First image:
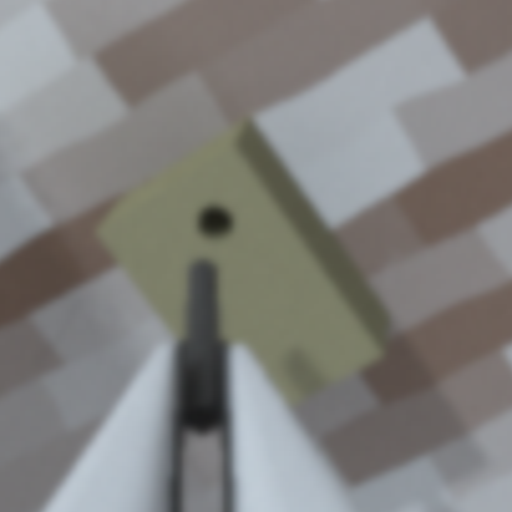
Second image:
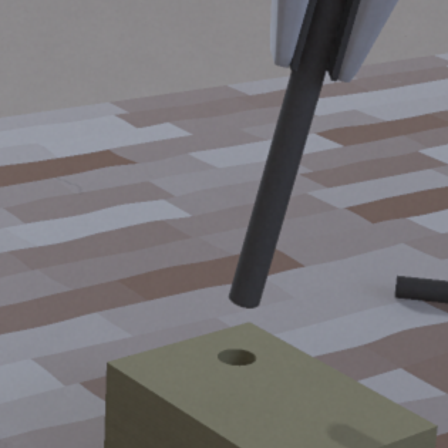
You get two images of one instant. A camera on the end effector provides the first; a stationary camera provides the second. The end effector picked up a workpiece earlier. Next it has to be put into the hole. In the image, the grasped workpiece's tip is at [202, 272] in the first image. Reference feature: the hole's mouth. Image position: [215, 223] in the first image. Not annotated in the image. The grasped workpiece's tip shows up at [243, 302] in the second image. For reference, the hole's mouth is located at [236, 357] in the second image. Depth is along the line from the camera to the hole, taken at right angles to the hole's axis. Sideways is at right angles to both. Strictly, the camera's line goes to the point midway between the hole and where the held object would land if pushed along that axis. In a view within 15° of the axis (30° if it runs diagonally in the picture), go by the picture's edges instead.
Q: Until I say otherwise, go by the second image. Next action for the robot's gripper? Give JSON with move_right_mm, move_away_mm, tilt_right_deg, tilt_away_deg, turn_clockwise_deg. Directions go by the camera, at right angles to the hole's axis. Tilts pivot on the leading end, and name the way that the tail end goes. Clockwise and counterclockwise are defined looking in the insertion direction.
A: {"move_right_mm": -0.4, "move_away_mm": 3.7, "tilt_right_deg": -11, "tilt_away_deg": -1, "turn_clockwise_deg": 0}
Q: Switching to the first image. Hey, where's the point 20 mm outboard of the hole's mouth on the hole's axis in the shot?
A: [187, 275]
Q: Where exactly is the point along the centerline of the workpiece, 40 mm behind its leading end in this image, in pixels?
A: [202, 404]
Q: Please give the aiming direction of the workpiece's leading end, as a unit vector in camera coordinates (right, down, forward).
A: [0.00, -0.30, 0.95]
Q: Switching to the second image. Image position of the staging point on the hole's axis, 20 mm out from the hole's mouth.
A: [245, 223]
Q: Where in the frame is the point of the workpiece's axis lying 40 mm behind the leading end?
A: [323, 19]
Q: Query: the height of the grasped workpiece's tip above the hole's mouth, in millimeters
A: 10 mm
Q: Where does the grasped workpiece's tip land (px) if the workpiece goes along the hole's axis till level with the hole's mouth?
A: [239, 368]
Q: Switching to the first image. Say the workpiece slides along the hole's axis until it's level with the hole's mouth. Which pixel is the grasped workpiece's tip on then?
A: [216, 246]
